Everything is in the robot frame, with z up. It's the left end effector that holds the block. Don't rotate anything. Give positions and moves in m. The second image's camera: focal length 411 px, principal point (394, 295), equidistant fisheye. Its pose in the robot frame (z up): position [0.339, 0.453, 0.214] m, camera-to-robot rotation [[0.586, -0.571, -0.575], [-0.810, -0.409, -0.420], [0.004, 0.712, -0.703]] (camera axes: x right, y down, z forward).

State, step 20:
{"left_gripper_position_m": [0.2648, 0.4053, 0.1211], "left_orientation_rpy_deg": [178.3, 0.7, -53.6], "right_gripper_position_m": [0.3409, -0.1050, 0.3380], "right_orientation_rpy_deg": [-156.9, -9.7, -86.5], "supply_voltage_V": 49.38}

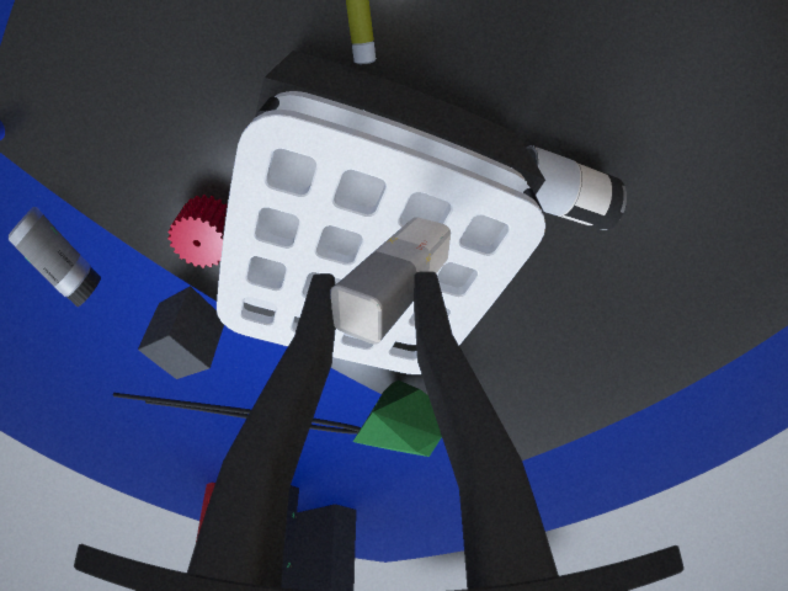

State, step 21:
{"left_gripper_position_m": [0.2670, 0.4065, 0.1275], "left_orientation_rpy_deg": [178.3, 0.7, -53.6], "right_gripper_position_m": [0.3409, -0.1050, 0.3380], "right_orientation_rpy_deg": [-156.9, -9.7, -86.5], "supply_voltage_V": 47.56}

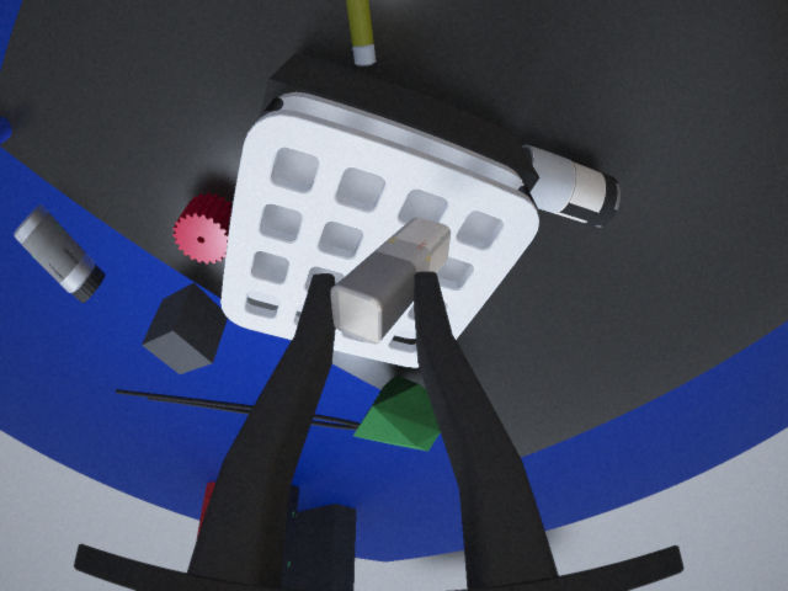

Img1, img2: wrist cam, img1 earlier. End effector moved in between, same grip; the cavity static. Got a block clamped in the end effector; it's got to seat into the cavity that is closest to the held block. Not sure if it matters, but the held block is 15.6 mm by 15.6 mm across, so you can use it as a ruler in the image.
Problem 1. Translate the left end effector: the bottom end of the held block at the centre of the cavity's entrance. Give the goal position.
[0.2662, 0.4075, 0.1090]
